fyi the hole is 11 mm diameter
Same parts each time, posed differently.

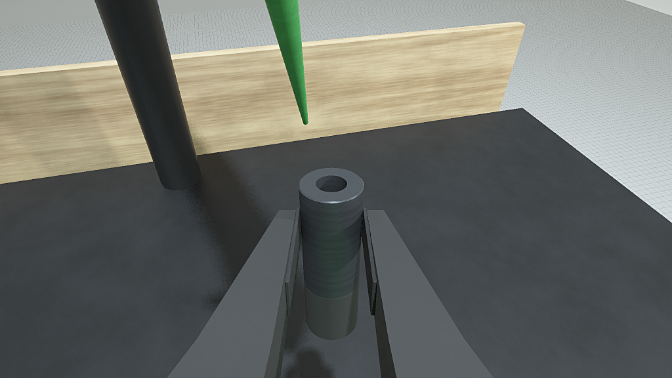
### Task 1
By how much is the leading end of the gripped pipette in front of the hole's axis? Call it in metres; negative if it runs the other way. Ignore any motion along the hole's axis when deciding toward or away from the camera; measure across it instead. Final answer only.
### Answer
-0.0030
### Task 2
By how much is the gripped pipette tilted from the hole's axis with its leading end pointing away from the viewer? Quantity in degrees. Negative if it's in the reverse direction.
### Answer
20.1
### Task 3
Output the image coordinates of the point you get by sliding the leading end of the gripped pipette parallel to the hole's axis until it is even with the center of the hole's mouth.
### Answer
[308, 179]
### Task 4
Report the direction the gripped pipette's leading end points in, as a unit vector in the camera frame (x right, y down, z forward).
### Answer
[0.09, 0.59, 0.80]

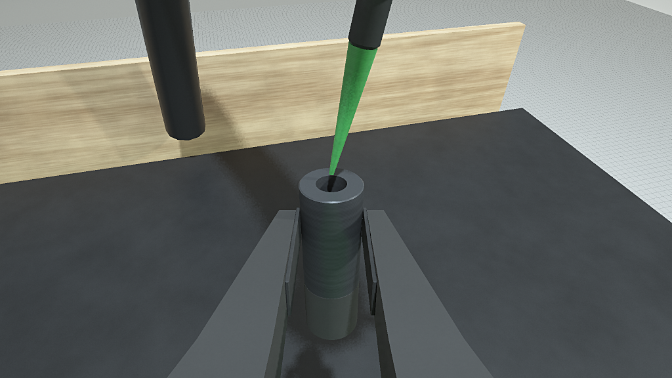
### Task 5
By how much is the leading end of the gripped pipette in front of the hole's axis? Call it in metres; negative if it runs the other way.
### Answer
-0.0022
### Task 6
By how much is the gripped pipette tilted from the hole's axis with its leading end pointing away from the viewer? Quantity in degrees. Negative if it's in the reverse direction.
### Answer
2.3
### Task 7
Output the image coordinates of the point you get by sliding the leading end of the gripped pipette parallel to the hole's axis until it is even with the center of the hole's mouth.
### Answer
[331, 180]
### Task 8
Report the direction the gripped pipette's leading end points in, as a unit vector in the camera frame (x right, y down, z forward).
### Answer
[-0.21, 0.80, 0.57]

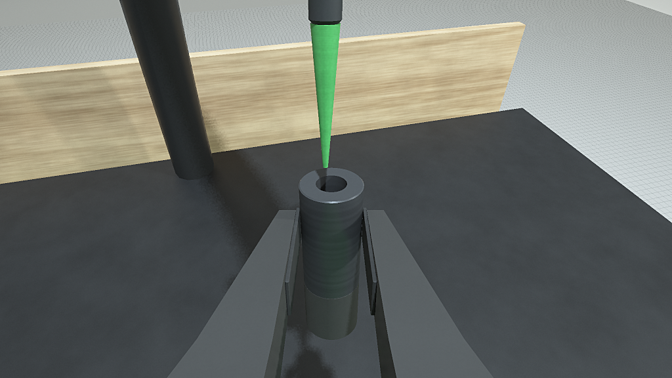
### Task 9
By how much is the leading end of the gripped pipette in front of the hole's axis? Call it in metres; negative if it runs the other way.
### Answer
0.0010
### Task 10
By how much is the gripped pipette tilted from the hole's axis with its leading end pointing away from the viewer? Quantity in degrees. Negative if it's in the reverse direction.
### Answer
-3.9
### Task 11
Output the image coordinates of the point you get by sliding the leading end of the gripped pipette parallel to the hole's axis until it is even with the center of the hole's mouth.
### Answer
[325, 185]
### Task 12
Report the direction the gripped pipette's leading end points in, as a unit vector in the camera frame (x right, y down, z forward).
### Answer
[-0.01, 0.87, 0.49]

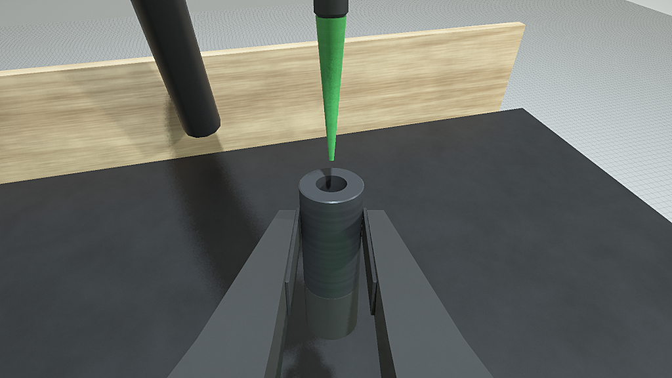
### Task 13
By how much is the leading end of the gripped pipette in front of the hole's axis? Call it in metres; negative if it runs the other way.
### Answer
0.0000
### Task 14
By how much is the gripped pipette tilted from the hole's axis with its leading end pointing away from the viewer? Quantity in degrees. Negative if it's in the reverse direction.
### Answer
0.0
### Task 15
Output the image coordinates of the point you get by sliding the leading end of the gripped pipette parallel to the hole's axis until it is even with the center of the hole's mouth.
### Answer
[331, 183]
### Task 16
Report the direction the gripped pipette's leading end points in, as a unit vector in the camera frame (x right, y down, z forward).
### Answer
[0.00, 0.83, 0.55]

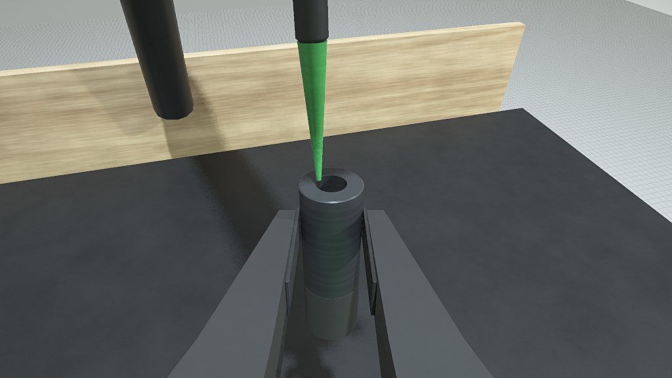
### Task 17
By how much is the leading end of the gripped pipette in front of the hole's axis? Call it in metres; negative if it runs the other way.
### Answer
0.0021
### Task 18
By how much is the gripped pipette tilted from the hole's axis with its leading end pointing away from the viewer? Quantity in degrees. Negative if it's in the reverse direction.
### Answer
-2.9
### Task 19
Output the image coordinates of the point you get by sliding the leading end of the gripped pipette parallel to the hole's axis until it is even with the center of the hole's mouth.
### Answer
[318, 186]
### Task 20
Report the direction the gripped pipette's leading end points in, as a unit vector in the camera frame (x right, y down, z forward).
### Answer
[0.02, 0.86, 0.51]

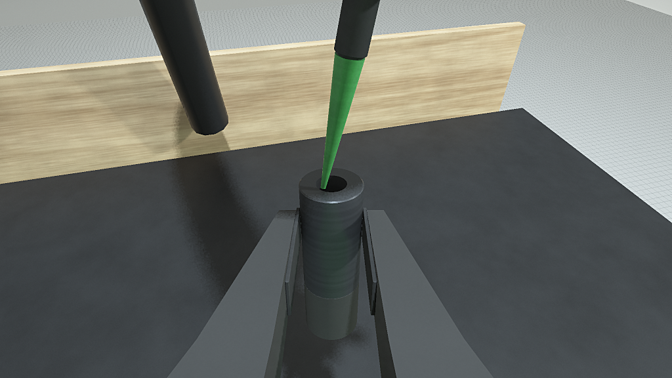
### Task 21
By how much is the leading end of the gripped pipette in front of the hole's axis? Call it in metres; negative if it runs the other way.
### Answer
0.0039
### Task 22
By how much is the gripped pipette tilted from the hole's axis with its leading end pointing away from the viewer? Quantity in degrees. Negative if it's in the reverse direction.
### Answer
1.4
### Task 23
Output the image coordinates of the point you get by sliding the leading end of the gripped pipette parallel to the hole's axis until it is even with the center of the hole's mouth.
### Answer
[323, 189]
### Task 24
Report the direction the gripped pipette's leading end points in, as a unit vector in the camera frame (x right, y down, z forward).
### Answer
[-0.18, 0.81, 0.56]
